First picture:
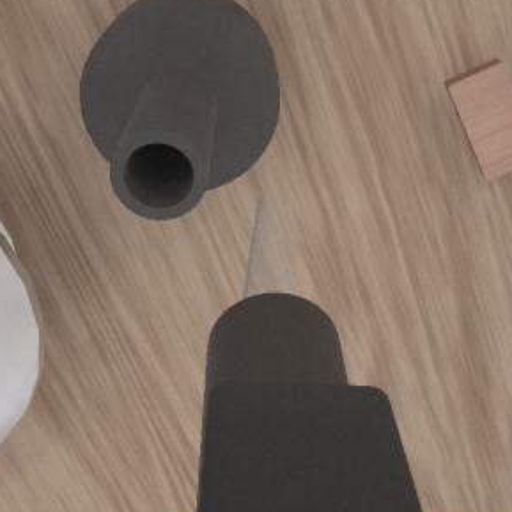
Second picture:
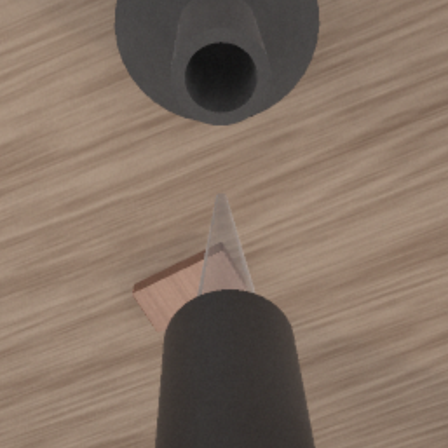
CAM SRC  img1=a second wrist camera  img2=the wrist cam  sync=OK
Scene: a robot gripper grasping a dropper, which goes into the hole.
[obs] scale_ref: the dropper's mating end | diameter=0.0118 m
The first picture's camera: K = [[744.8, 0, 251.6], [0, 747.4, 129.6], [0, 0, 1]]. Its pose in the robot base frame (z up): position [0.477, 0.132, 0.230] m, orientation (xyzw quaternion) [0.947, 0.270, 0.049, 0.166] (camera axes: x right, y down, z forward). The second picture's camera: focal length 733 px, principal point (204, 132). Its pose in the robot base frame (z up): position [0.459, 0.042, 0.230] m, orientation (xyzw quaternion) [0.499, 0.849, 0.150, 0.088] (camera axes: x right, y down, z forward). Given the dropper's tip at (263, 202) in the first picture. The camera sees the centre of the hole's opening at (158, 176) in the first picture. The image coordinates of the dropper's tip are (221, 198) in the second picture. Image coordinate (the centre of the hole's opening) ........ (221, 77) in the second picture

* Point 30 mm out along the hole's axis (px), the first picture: (140, 241)
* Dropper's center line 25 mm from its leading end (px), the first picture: (267, 263)
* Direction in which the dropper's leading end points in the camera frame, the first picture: [-0.01, -0.34, 0.94]
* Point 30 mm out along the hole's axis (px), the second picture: (224, 124)
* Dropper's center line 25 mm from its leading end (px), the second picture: (224, 259)
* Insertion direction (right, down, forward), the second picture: [0.00, -0.34, 0.94]
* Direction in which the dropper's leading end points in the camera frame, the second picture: [0.00, -0.35, 0.94]
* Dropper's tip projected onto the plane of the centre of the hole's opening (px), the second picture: (220, 176)
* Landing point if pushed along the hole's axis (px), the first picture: (262, 180)
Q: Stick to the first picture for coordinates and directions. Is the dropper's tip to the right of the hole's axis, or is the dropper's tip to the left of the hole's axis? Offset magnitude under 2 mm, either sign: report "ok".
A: Right
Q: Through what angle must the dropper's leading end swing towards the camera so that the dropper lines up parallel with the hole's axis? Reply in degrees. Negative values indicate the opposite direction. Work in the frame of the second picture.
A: -1
